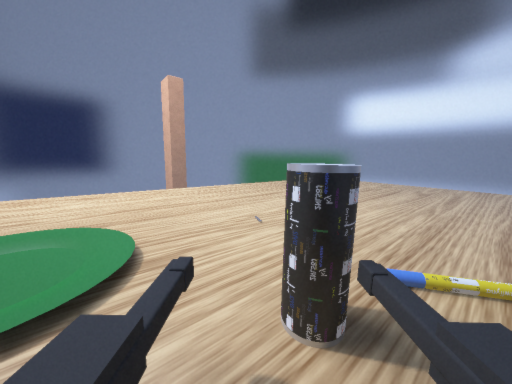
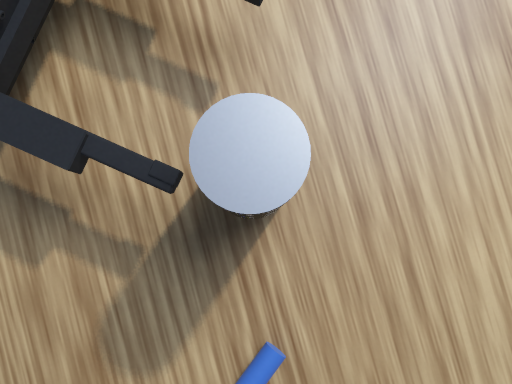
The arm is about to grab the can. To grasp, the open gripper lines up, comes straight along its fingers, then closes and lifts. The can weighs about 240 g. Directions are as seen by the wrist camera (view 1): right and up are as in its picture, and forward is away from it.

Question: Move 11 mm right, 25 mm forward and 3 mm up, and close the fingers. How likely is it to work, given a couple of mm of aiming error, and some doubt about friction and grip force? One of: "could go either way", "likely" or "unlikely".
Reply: could go either way

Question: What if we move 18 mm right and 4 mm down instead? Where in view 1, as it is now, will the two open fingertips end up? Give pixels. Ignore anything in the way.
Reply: (222, 272) and (385, 276)

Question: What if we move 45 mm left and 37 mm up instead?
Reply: (123, 210) and (287, 213)
